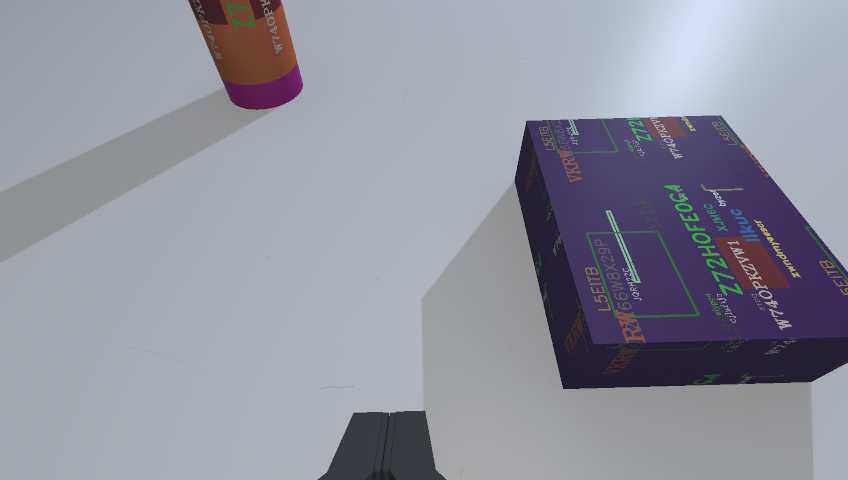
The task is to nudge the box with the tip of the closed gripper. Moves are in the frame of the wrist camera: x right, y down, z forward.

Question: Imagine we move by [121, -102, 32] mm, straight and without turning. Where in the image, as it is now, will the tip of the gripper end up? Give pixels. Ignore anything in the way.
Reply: [761, 93]

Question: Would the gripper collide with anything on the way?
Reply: Yes
